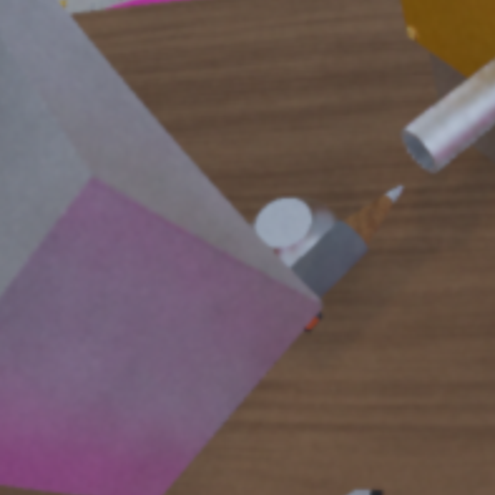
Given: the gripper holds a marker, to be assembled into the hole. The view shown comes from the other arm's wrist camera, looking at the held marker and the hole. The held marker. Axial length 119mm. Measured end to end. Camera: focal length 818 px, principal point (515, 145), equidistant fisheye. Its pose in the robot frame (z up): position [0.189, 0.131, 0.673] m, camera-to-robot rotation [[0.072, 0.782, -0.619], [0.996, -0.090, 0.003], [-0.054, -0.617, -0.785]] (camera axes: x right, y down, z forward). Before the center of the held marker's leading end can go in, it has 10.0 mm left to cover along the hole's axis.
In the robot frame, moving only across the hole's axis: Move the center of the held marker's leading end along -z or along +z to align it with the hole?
+z

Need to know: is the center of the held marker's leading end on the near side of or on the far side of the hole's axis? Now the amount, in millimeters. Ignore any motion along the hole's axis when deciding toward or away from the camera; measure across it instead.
Can't tell exactly from this view: somewhere between 2.0 mm to the near side and 9.0 mm to the far side. I'd look again from closer, or from another side.

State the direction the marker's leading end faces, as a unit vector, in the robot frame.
[-0.74, 0.67, 0.00]

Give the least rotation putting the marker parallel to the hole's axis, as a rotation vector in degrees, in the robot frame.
[0, 0, -7]

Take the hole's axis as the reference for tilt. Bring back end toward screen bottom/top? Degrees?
Toward screen top, 5°

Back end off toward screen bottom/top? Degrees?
Toward screen bottom, 5°
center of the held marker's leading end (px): (401, 186)
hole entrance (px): (418, 151)
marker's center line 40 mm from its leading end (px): (316, 272)
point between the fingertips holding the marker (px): (293, 299)
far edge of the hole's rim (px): (413, 155)
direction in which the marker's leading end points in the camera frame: [0.61, -0.64, 0.46]
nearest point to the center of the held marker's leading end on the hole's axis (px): (395, 170)
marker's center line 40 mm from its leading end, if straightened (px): (306, 264)
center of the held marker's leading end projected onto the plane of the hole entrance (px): (424, 168)
